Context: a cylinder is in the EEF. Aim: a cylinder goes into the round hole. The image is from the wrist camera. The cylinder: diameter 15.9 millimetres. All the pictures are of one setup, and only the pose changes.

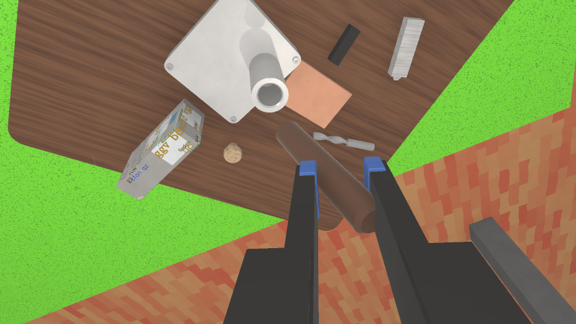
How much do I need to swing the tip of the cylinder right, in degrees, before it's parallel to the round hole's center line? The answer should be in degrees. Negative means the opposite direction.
+16
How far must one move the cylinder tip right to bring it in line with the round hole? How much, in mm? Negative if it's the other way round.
-6
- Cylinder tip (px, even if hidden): [286, 131]

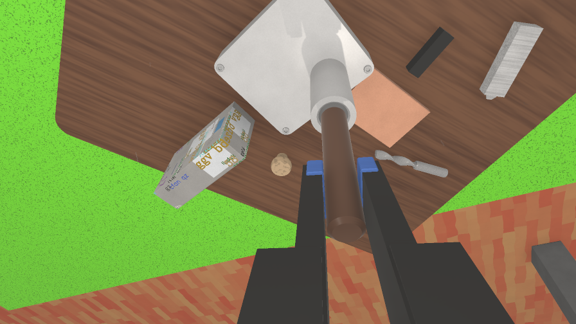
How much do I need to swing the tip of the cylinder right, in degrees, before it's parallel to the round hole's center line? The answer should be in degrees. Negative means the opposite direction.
0
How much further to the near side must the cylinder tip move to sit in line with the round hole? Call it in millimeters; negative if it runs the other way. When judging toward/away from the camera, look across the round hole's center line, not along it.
0
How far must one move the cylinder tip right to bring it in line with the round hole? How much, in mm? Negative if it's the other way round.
0
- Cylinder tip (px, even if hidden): [333, 116]
